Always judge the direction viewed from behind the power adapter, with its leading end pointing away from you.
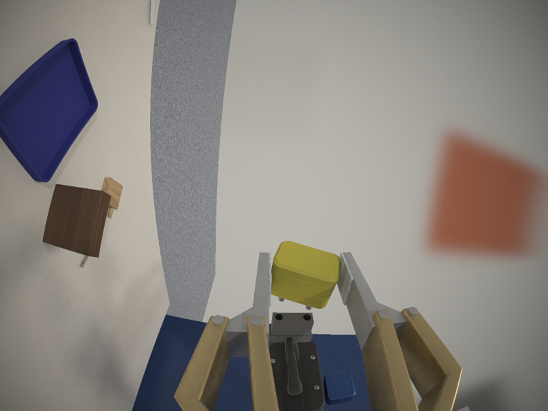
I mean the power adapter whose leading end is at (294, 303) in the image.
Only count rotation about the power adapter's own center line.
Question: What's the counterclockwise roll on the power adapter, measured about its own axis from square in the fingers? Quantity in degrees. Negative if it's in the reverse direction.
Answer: -19
